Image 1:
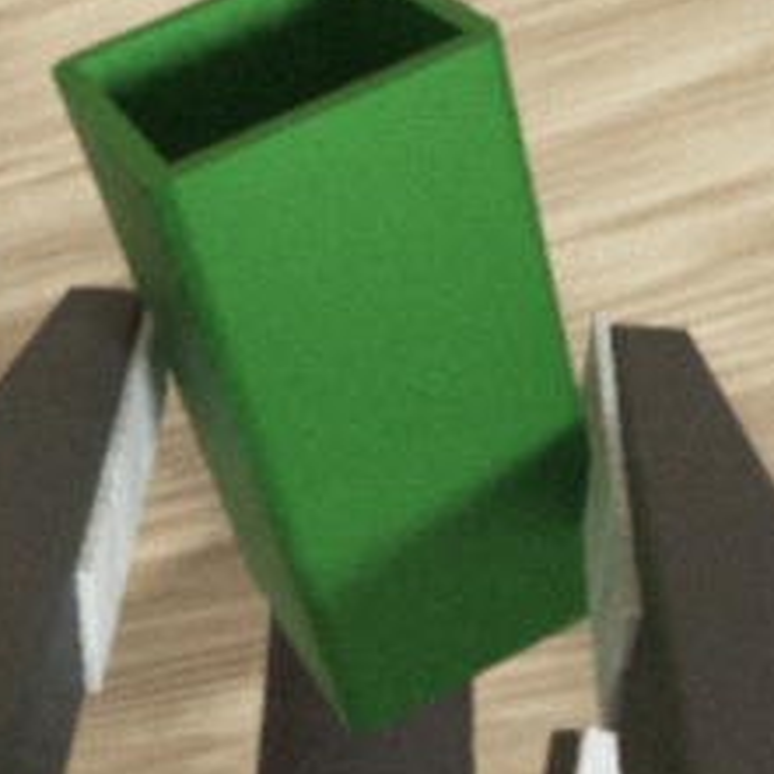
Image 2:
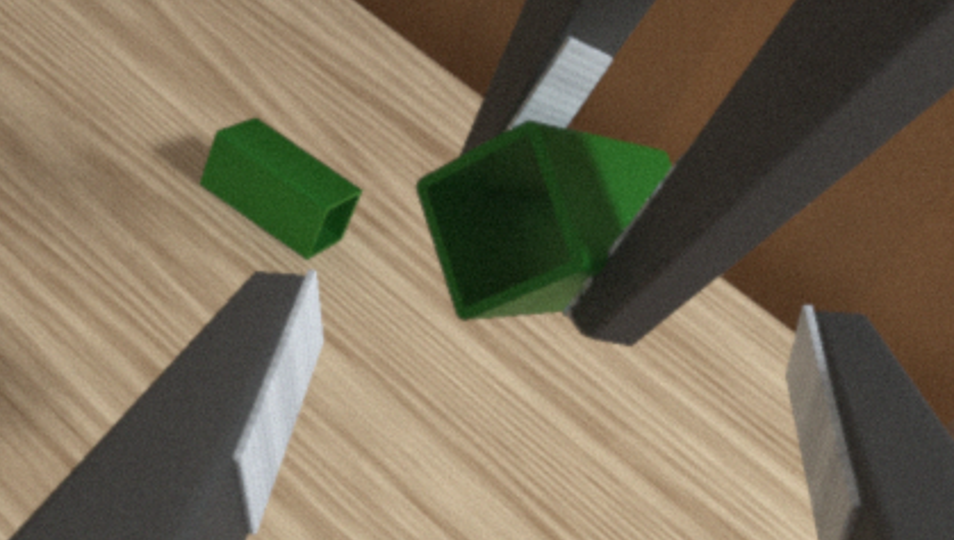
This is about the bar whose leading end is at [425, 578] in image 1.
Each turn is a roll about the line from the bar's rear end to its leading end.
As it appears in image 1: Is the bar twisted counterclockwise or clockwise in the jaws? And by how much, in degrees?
28 deg counterclockwise
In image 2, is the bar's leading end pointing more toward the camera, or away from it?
toward
